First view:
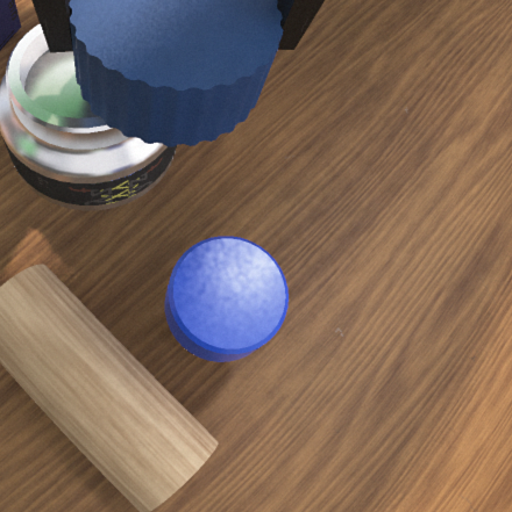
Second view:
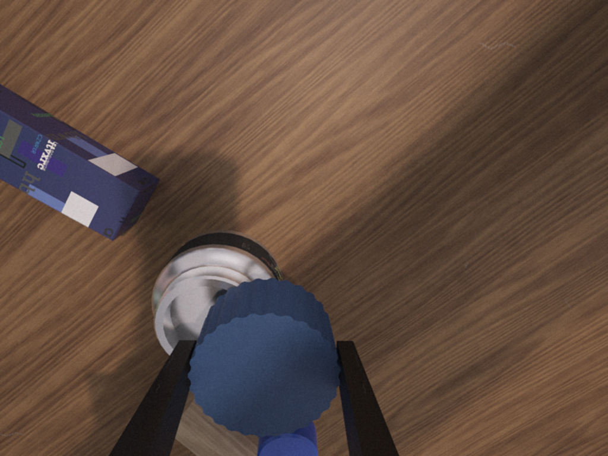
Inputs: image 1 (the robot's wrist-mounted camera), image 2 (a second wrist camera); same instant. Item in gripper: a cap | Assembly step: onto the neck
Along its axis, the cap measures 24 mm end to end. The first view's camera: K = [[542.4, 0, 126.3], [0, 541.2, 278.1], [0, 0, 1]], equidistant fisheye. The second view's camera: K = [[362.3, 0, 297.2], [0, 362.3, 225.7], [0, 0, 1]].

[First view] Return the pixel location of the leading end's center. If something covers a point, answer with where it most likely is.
(169, 67)

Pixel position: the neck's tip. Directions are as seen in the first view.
(85, 64)

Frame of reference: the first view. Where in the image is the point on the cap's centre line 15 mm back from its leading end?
(174, 30)

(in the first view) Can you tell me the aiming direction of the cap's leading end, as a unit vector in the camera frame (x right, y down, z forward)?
[-0.02, 0.28, 0.96]

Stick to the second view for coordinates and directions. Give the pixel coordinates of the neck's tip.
(210, 327)

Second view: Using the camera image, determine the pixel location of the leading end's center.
(267, 335)

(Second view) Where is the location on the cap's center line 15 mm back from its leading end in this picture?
(266, 361)

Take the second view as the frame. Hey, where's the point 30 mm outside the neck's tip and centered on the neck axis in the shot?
(189, 384)

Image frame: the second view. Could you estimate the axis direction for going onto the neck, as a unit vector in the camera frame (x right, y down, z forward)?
[-0.02, -0.31, 0.95]

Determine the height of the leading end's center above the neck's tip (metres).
0.0006

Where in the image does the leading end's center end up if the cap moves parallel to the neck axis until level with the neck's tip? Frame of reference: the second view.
(268, 334)

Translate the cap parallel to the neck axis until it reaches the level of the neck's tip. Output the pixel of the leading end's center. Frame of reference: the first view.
(169, 69)

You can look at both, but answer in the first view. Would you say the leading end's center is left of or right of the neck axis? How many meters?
0.0225 m right

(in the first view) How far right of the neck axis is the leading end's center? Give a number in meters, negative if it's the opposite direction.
0.0225
